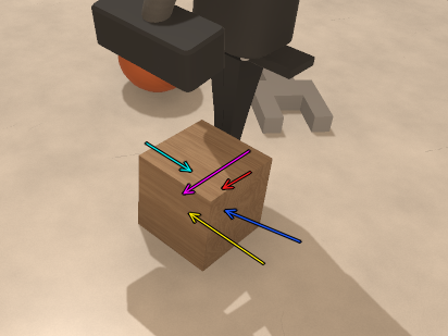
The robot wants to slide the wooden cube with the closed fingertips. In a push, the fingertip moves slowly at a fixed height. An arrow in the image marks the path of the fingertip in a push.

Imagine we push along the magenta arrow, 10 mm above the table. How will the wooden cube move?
It slides, and turns counterclockwise by about 25° (seen from above).

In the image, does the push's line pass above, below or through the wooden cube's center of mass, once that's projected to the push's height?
Above it

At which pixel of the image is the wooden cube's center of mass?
[202, 192]

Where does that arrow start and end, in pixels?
From [249, 151] to [184, 193]
